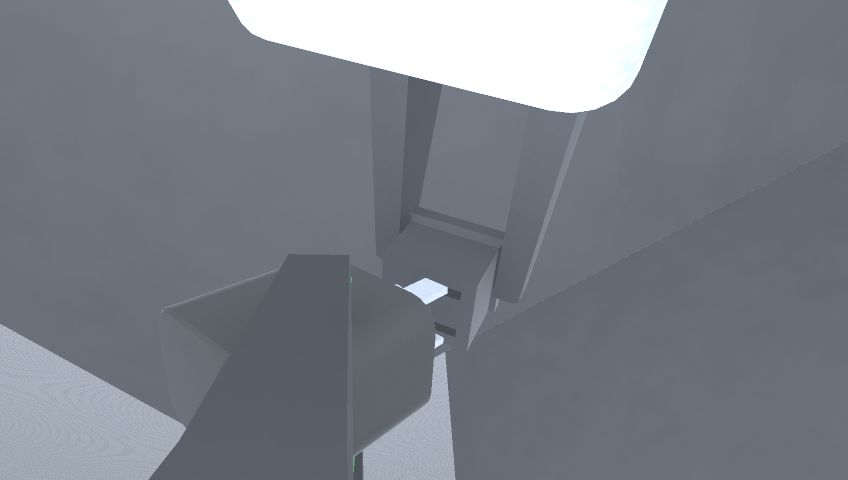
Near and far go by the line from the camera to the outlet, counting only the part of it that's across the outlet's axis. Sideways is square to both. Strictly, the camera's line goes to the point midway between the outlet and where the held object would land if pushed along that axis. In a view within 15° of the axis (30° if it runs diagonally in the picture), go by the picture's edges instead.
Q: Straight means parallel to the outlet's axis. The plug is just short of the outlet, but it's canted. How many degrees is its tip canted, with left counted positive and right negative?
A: -20°
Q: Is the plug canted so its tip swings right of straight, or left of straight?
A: Right
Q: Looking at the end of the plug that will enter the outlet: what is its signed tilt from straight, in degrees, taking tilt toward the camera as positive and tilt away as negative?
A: -3°
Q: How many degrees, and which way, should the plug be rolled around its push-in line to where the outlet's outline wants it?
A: 8° clockwise.
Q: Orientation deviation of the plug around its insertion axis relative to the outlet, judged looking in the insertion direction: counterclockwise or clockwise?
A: counterclockwise
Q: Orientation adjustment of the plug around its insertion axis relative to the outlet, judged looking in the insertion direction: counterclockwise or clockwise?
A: clockwise
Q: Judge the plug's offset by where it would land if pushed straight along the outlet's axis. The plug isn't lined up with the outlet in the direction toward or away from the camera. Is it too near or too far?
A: Too near
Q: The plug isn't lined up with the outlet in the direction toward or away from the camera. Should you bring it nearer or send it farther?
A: Farther
